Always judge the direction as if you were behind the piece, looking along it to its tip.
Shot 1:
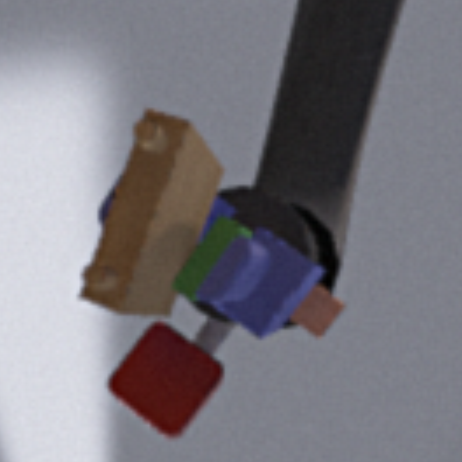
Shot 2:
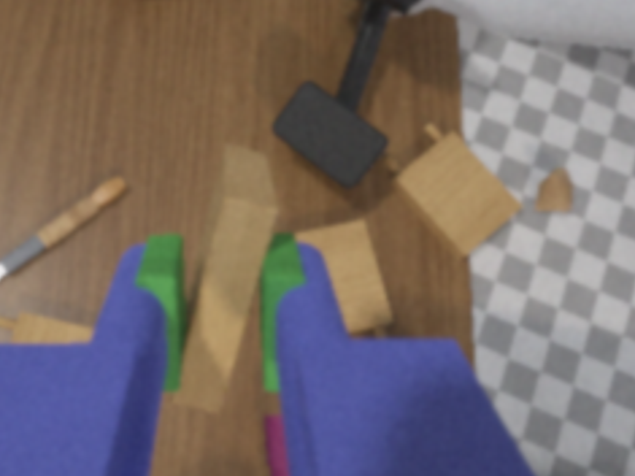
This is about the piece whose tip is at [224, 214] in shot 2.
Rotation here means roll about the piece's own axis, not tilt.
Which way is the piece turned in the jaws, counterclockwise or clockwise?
clockwise
